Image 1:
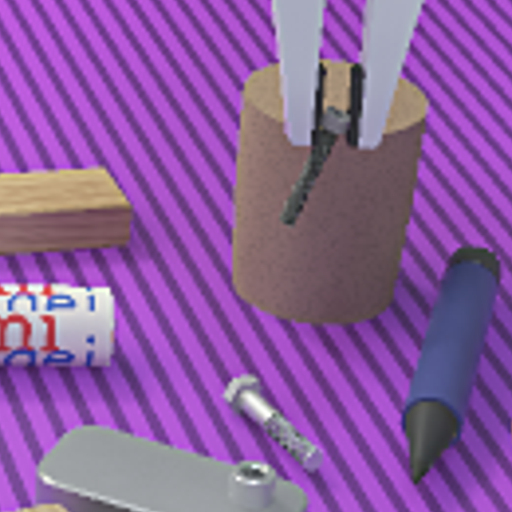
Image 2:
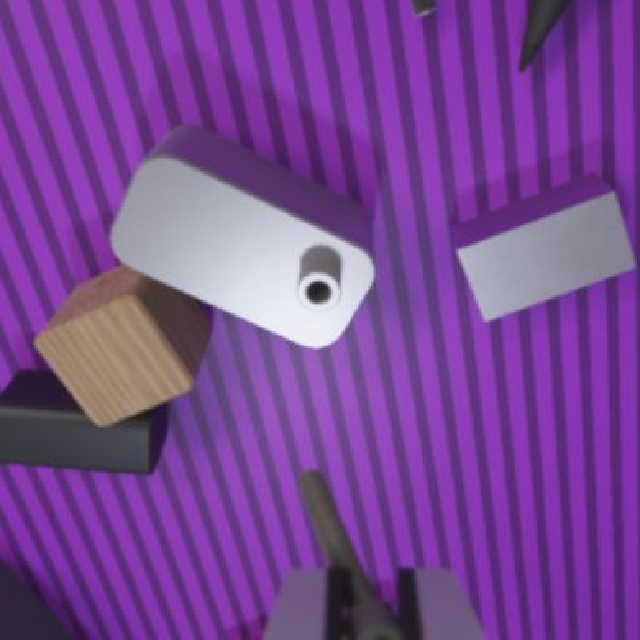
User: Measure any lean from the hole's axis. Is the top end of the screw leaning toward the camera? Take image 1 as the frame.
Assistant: No
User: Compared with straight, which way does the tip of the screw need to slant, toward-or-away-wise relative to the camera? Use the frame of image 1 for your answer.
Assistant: Away from the camera
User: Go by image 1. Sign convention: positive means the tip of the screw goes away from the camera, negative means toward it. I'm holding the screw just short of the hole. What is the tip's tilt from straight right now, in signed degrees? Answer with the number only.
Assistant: -5
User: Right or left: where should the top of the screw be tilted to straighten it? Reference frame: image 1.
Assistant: left
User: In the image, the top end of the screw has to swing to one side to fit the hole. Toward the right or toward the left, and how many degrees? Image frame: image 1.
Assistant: Toward the left, 18°
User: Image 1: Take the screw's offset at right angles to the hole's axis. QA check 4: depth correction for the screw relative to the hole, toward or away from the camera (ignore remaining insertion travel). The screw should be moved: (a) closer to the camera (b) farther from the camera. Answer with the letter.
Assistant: a
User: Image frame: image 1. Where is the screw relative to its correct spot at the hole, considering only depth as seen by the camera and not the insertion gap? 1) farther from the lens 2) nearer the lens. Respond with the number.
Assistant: 1
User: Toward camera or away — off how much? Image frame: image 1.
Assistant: 2 mm away from the camera.
